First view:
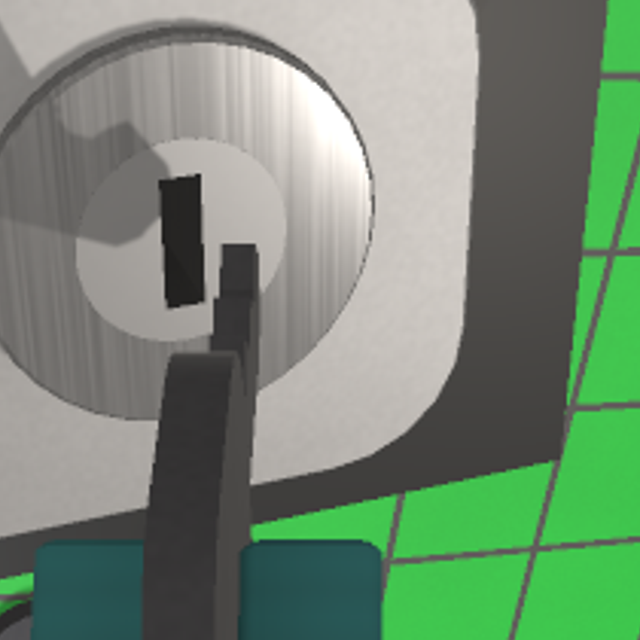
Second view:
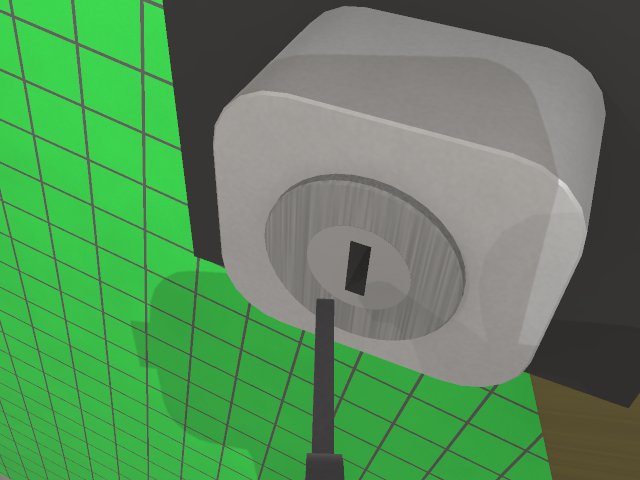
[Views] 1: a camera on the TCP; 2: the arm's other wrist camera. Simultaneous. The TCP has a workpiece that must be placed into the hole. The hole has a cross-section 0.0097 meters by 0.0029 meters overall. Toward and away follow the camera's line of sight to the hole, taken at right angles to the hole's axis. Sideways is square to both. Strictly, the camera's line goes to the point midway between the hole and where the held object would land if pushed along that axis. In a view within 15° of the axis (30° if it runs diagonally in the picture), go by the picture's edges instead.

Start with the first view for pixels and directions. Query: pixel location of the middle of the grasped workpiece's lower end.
[242, 271]

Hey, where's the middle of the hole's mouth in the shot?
[182, 242]

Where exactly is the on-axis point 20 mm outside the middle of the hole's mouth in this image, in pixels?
[282, 393]

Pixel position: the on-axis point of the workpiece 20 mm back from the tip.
[226, 449]

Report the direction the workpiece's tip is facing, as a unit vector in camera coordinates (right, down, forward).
[0.00, -0.68, 0.74]

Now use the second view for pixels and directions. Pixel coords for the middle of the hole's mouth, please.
[357, 269]

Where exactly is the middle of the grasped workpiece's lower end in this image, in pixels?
[324, 305]

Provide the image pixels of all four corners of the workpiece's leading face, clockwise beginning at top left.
[316, 298], [333, 298], [332, 312], [315, 312]

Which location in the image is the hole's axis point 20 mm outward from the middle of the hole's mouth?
[297, 384]

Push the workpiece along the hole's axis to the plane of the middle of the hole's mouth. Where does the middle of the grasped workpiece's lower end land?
[343, 270]

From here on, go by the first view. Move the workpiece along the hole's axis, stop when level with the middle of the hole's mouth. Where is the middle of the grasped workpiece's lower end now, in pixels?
[209, 223]

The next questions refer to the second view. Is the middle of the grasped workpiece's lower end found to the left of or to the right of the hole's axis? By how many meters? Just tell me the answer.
0.002 m left

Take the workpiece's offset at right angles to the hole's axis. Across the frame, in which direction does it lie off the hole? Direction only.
left

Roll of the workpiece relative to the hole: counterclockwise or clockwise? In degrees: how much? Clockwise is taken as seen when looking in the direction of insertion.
1.4 degrees counterclockwise

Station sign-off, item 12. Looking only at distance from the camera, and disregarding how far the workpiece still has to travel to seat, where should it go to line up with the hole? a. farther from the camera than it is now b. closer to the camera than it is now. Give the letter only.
b

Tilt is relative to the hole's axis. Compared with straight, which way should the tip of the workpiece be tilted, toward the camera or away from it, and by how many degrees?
Toward the camera, 7.0°

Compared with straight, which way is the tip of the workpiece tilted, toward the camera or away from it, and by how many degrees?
Away from the camera, 7.0°

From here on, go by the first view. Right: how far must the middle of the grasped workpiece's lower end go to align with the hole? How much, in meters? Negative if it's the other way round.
-0.002

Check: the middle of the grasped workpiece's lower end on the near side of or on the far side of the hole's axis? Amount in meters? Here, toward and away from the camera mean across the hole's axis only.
0.000 m
